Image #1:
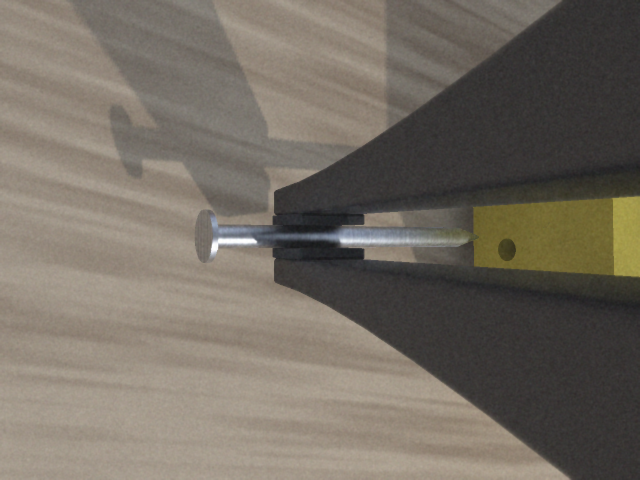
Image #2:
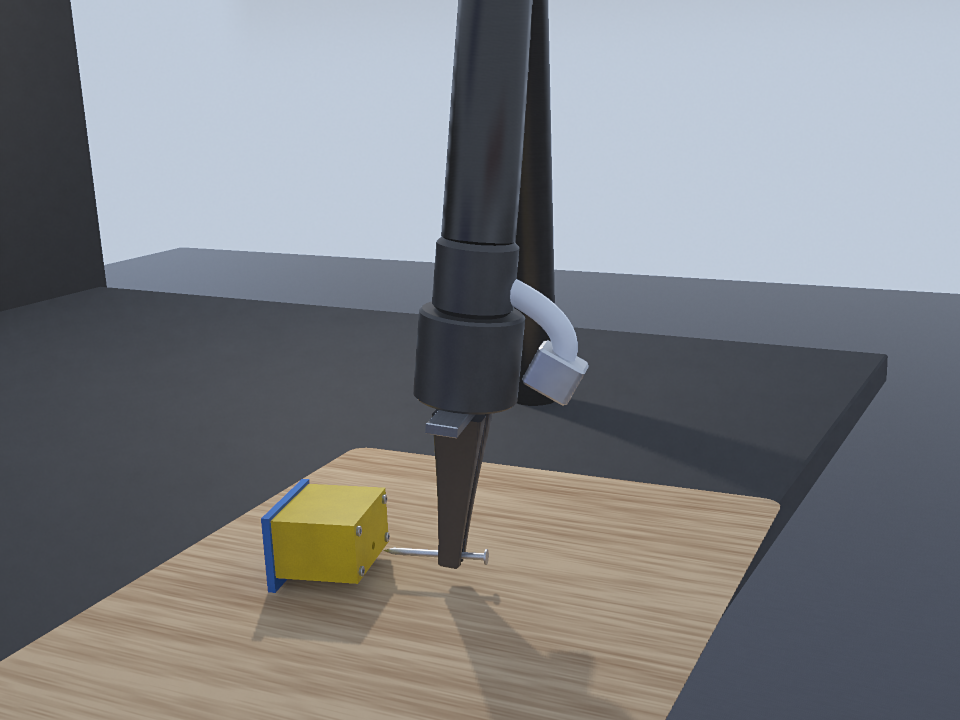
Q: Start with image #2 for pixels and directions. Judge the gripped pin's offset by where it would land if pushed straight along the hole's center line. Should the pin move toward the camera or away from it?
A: away
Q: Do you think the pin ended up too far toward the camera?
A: Yes
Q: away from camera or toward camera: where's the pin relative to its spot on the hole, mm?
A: toward camera, 2 mm
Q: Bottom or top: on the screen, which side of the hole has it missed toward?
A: bottom
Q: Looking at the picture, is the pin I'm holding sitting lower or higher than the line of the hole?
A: lower
